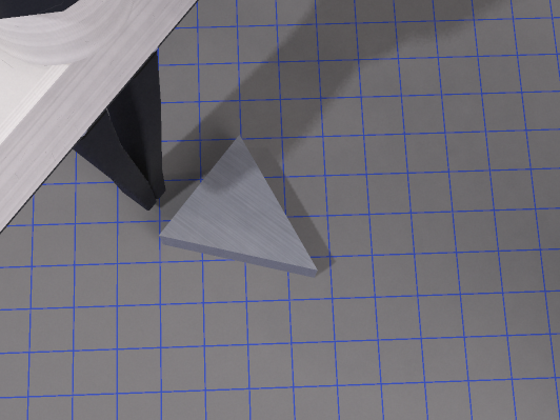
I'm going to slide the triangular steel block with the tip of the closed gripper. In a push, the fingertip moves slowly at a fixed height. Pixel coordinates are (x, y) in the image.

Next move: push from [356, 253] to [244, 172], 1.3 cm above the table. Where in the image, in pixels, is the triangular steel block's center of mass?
[238, 217]

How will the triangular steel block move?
It slides, and turns counterclockwise by about 15° (seen from above).
